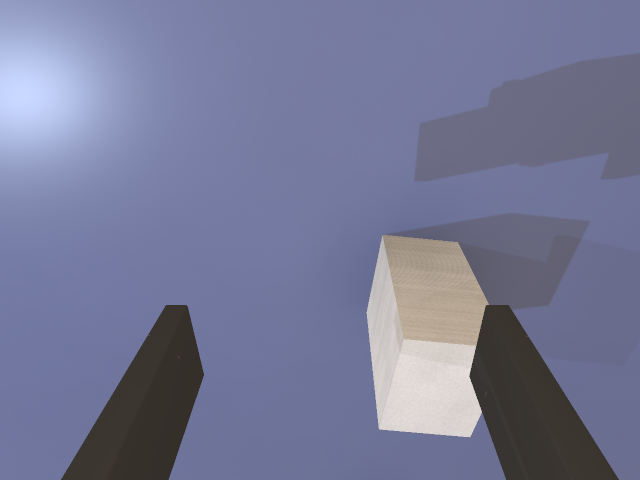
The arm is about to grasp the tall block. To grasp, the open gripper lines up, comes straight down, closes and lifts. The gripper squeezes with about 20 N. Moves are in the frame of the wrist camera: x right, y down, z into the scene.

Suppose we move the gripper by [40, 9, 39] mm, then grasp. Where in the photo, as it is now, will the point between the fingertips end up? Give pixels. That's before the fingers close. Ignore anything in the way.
[452, 342]

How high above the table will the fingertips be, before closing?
59 mm

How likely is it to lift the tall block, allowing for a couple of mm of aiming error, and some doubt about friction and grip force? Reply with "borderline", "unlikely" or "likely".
likely

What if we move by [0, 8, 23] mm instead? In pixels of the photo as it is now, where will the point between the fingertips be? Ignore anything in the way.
[332, 350]

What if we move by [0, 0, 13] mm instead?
[333, 330]
